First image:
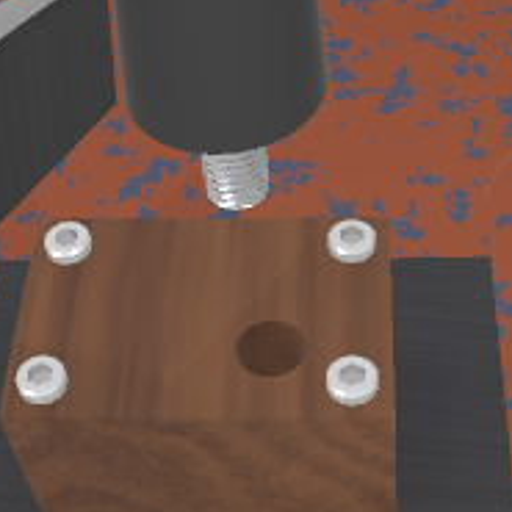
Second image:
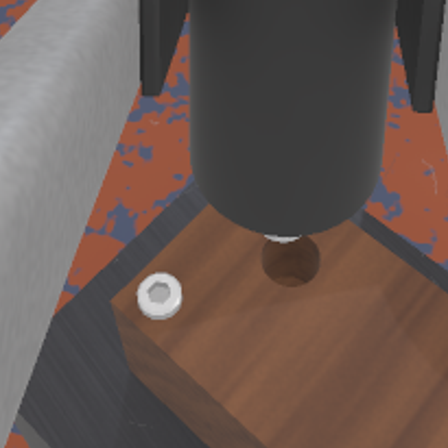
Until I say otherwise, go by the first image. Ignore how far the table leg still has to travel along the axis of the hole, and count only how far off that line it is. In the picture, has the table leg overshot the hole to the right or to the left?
It has overshot to the left.
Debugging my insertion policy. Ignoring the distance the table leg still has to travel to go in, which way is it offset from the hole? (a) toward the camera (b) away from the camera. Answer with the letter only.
b
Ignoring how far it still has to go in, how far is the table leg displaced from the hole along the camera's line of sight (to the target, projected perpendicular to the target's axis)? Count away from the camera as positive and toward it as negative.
+6 mm
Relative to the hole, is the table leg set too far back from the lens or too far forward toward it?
Too far back from the lens, 6 mm.
